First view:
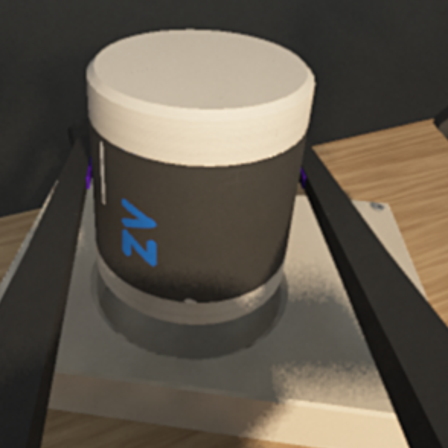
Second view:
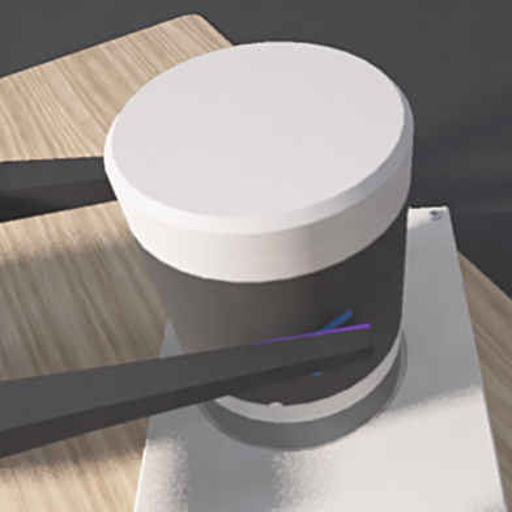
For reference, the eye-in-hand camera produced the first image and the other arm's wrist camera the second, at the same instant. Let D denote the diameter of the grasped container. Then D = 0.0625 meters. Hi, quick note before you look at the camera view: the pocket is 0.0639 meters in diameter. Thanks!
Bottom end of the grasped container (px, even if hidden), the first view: x=189, y=254
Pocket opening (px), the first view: x=188, y=275
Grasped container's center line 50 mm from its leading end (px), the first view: x=196, y=124
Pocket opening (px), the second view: x=296, y=353
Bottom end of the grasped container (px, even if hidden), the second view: x=293, y=333
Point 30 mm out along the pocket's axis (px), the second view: x=284, y=285
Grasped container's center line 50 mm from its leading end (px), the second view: x=269, y=196
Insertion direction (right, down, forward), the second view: [0.07, 0.57, 0.82]
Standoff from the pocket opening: 9.4 mm
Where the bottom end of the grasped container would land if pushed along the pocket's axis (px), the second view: x=296, y=353
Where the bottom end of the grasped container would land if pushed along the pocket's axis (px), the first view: x=188, y=274
